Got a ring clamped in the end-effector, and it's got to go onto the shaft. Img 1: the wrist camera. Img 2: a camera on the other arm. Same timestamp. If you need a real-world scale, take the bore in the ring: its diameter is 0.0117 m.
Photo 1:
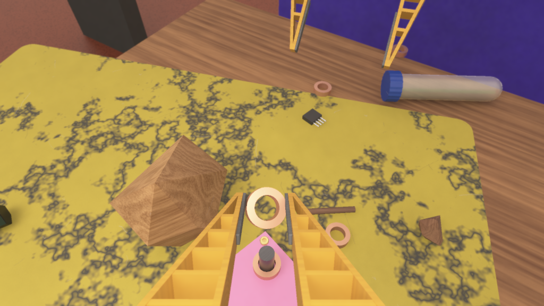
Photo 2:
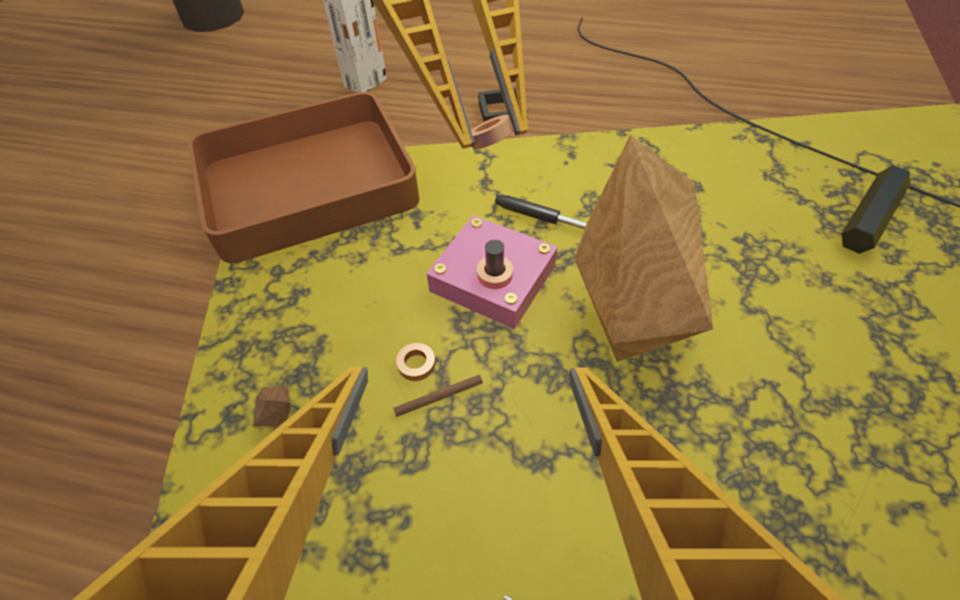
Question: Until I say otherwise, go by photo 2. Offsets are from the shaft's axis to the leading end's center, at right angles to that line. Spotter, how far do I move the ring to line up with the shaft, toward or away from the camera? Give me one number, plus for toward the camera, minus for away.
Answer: +3.0 mm
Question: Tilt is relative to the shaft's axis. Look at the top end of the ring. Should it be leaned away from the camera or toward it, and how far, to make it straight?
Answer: Toward the camera, 23 degrees
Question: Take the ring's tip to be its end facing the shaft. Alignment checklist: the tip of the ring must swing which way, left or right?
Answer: left
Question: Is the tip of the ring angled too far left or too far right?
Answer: Too far right
